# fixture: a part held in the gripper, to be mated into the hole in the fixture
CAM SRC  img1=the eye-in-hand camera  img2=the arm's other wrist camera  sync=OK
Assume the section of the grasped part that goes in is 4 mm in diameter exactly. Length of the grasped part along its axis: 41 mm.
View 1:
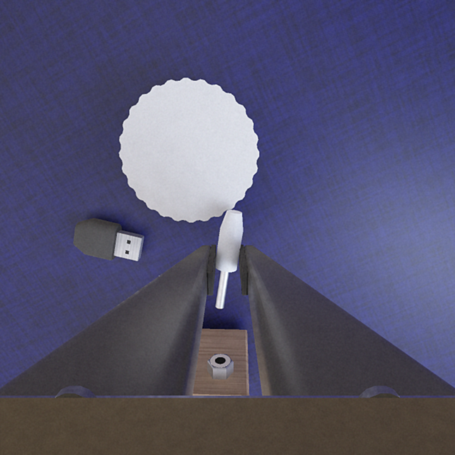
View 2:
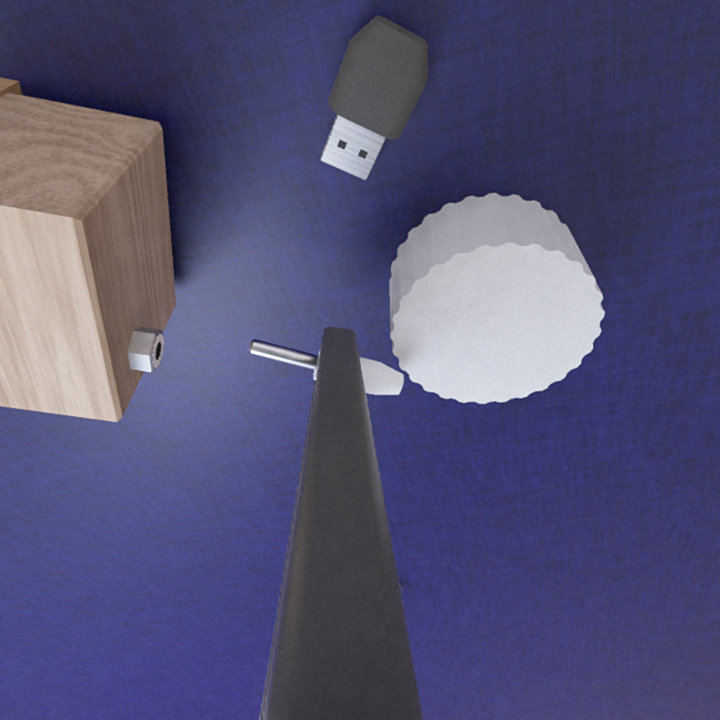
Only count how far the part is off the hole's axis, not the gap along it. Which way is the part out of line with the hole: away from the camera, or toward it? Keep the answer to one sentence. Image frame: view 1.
It is out of line away from the camera.
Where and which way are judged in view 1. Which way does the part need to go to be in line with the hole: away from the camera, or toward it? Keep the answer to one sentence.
It needs to go toward the camera.
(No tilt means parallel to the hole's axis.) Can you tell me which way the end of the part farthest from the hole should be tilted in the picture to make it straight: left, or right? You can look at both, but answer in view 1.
Left
